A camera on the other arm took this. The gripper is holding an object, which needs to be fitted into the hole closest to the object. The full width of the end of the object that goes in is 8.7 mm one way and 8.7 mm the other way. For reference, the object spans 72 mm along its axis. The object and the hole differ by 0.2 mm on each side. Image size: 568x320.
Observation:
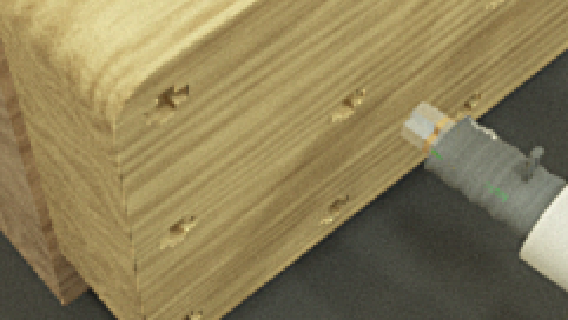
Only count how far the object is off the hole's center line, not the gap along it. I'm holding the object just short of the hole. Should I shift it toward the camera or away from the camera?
I should shift it toward the camera.
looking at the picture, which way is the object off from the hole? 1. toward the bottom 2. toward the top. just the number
2
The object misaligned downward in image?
No
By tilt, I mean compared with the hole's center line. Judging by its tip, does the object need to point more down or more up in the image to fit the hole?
up
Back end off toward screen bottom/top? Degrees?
Toward screen top, 9°
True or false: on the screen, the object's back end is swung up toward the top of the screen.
True
